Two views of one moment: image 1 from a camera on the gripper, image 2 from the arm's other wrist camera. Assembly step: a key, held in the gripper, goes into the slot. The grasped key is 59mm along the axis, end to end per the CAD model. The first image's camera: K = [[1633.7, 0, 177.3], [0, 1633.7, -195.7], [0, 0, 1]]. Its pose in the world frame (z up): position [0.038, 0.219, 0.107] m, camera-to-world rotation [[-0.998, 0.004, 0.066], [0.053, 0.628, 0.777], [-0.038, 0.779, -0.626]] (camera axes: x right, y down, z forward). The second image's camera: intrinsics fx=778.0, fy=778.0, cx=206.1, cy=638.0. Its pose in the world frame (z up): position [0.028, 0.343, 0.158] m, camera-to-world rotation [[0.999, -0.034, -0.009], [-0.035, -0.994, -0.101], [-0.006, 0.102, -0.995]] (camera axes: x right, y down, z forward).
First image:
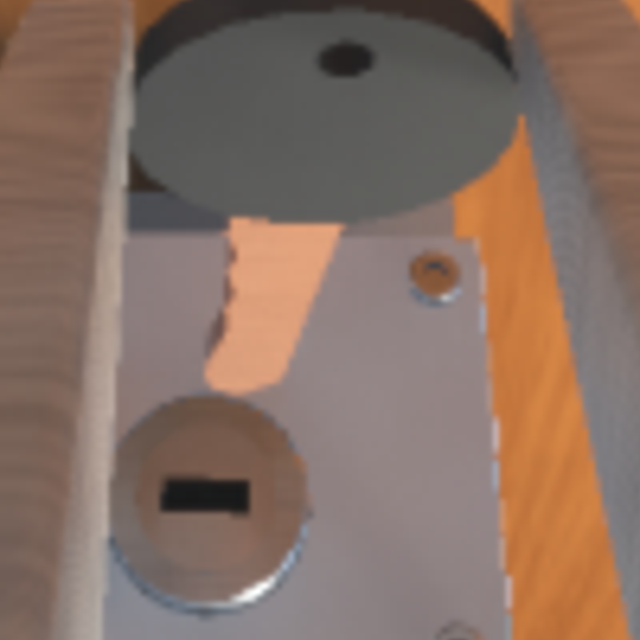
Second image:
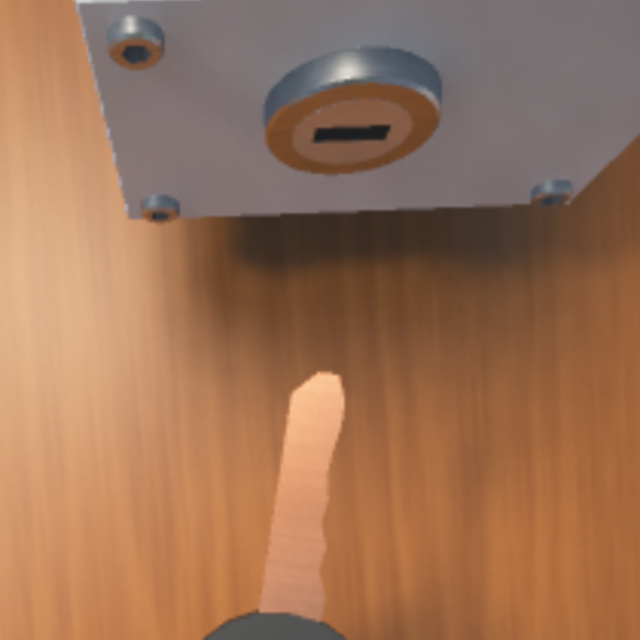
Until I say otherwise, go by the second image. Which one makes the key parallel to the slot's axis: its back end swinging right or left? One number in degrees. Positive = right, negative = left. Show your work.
Tip at (327, 375)
30 mm back along its center line: (291, 603)
If it were straight, that would be at (332, 607)
The difference has a component of 41.2 px left
At about 7.49 px/mm, that's 41.2 / 7.49 = 5.5 mm
Its back end leans asin(5.5 / 30) = 11° that way, so its tip points right
Answer: 11
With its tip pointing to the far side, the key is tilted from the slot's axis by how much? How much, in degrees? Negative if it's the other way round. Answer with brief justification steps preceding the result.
If it were straight, the key would be seen about 78° from end-on
It's seen about 81° from end-on
Its back end leans 81 - 78 = 3° to the far side, so its tip points to the near side
Answer: -3
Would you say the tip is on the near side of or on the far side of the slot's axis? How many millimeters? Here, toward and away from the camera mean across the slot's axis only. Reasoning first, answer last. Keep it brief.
The second image: tip at (327, 375), slot at (351, 133)
The first image: tip at (228, 377), slot at (205, 495)
Let g be the gap along the axis, d the offset away from the second image's camera, and s the offset to the right in the second image
s ≈ -3.4 mm
In the second image it looks 26.0 mm out along the axis: 0.9 g + 0.45 d + 0.01 s = 26.0
In the first image it looks 9.5 mm out along the axis: 0.28 g + 0.96 d = 9.5
Solving: g = 28.1 mm, d = 1.7 mm
Answer: Far side, 1.7 mm
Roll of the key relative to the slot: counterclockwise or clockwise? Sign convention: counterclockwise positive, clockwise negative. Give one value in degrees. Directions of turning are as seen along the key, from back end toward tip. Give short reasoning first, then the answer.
Across its tip, its midline runs from (317, 374) to (337, 376)
Matched to the slot, that would run from (317, 373) to (337, 376)
So it's rolled about 2° counterclockwise
Answer: 2
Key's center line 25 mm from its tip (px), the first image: (274, 241)
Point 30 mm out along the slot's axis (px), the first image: (192, 394)
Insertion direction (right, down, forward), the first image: [0.05, 0.63, 0.78]
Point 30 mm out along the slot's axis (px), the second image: (355, 384)
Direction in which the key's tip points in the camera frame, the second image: [0.14, -0.97, -0.18]
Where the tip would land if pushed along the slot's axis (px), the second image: (323, 144)
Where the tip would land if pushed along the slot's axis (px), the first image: (236, 473)
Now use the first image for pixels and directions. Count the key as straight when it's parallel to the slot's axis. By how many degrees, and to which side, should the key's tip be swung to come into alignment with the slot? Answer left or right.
10 degrees, right
